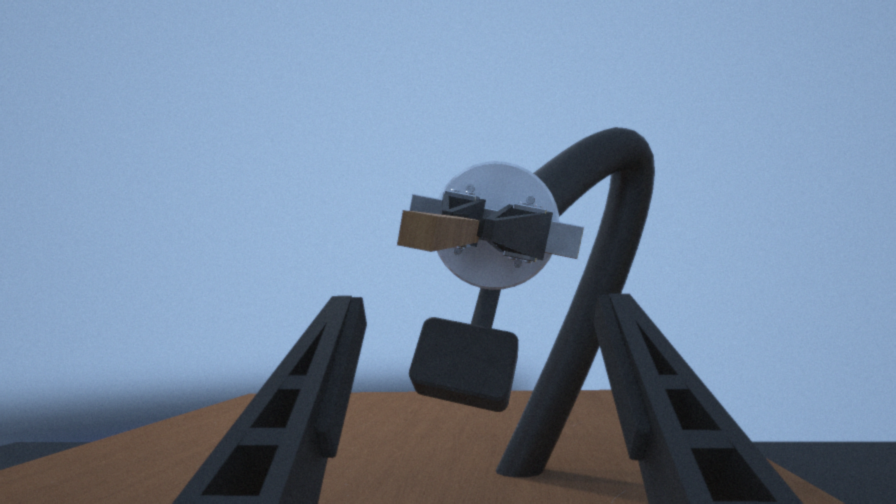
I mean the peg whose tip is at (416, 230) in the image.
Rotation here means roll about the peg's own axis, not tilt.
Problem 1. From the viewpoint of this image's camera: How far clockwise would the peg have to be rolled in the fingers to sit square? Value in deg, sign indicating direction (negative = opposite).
1

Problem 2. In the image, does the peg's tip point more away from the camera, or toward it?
toward

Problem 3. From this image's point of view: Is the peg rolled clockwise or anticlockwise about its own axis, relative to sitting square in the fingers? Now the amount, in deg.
anticlockwise, 1°
